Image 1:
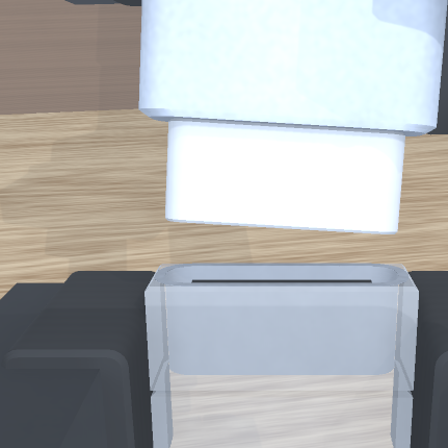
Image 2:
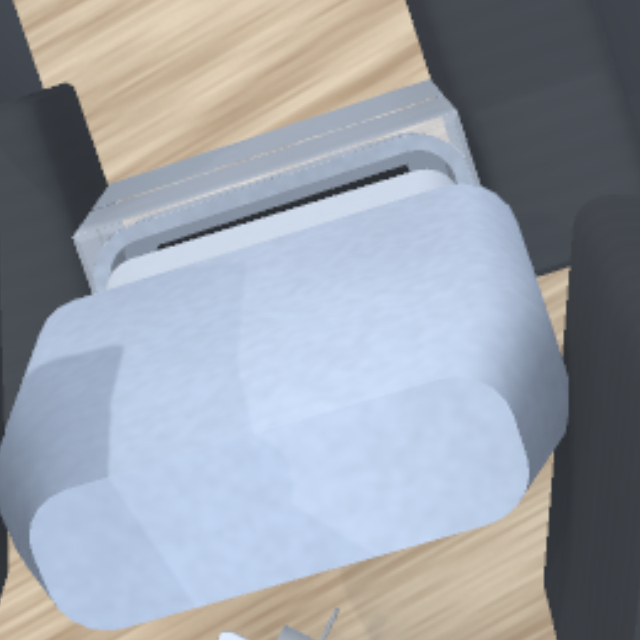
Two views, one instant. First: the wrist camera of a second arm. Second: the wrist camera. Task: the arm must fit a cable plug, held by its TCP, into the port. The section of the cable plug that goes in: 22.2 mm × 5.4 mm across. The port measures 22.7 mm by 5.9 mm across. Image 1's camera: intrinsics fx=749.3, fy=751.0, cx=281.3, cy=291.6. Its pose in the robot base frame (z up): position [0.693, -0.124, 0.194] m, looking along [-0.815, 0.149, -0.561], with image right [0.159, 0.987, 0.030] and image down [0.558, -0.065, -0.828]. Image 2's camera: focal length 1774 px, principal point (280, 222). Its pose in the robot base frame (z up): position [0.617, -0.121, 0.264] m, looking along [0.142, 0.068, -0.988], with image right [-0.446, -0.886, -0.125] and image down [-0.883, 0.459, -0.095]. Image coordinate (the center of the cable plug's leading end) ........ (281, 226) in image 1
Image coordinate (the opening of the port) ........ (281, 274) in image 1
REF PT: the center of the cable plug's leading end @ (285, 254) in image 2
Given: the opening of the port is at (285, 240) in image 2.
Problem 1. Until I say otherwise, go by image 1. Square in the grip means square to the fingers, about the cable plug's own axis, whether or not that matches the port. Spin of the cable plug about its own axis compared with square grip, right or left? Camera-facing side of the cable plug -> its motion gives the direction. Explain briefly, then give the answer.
Across its leading end, its midline runs from (165, 219) to (396, 233)
Square in the fingers, that would run from (177, 218) to (395, 235)
So it's rolled about 20° right
Answer: Right
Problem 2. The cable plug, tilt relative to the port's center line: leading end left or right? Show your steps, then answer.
Leading end at (281, 226)
10 mm back along its center line: (287, 120)
If it were straight, that would be at (281, 120)
The difference has a component of 6.4 px right
At about 10.74 px/mm, that's 6.4 / 10.74 = 0.6 mm
Its rear end leans asin(0.6 / 10) = 3° that way, so its leading end points left
Answer: Left
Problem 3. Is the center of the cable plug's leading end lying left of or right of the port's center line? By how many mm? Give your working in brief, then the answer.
Leading end at (281, 226), port at (281, 274)
Gap along the axis ≈ 4.8 mm
Pushed straight in, it lands at (281, 274)
Its miss has a component of 0.4 px left
Scale that way ≈ 10.2 px/mm
Offset = 0.4 / 10.2 = 0.0 mm
Answer: 0.0 mm
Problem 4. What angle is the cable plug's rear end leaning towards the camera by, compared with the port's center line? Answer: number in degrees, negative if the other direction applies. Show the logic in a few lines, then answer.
If it were straight, the cable plug would be seen about 77° from end-on
It's seen about 87° from end-on
Its rear end leans 87 - 77 = 10° away from the camera, so its leading end points towards the camera
Answer: -10
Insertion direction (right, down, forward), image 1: [0.00, 0.95, 0.30]
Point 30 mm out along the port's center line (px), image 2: (281, 356)
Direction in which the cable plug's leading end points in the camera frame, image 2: [0.01, -0.33, 0.94]
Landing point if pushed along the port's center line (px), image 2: (285, 240)
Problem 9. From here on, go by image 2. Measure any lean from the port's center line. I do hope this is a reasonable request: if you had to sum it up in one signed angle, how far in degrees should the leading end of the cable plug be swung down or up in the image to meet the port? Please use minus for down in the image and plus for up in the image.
-10°
